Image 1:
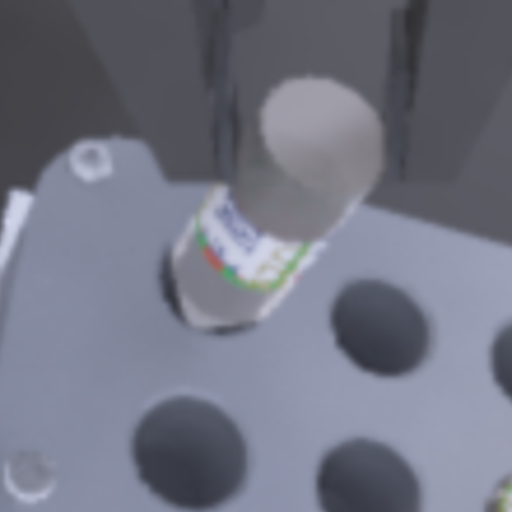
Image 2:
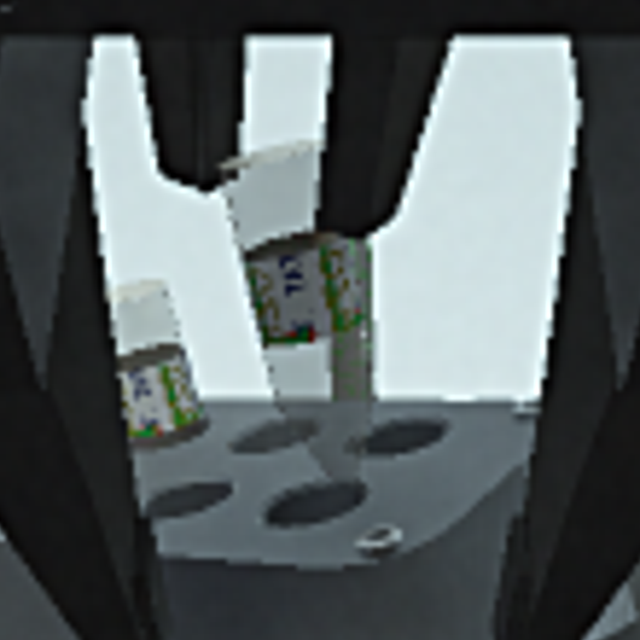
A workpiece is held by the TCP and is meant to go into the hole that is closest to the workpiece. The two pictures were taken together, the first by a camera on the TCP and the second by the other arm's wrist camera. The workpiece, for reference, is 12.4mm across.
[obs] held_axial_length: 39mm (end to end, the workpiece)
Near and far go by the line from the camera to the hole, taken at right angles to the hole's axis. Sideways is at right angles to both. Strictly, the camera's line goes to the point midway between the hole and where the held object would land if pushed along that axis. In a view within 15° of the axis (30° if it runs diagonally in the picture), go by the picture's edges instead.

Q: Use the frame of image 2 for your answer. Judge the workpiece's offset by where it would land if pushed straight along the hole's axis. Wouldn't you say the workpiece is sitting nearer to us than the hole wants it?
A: No

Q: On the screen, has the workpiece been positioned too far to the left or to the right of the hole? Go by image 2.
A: It has been positioned too far to the right.
